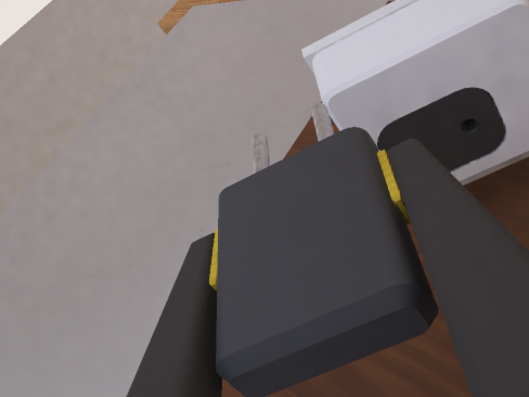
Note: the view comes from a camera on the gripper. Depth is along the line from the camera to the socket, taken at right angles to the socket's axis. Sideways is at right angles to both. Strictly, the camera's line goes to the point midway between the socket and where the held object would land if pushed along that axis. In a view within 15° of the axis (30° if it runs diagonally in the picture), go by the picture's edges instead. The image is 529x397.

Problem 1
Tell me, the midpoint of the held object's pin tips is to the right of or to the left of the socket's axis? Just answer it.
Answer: Left
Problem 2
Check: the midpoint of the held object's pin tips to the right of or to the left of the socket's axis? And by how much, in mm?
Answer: 41.0 mm left
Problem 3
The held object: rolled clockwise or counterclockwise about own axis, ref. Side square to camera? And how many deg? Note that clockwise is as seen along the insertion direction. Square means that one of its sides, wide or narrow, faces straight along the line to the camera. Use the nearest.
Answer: 22.1° counterclockwise
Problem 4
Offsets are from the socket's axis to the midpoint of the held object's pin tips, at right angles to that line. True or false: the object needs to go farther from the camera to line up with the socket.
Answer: True
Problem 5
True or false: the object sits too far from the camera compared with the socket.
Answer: False
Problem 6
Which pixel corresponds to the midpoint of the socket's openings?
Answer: (442, 138)
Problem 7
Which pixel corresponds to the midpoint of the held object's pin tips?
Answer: (288, 123)
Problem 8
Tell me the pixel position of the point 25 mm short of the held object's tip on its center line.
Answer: (300, 192)
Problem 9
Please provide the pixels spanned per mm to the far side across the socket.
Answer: 2.3
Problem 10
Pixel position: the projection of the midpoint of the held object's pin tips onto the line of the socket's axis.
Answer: (458, 167)
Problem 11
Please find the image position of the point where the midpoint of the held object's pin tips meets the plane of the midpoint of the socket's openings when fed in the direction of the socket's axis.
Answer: (284, 95)
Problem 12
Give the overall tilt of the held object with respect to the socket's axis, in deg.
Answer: 0.0
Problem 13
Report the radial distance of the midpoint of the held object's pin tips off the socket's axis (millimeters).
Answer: 55.2
